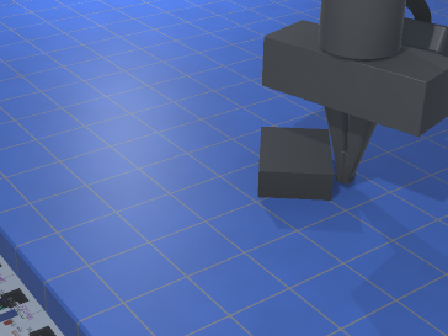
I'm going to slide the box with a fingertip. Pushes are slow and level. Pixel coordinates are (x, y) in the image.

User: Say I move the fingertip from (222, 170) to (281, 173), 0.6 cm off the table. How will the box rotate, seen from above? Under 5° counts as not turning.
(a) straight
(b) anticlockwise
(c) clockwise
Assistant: b
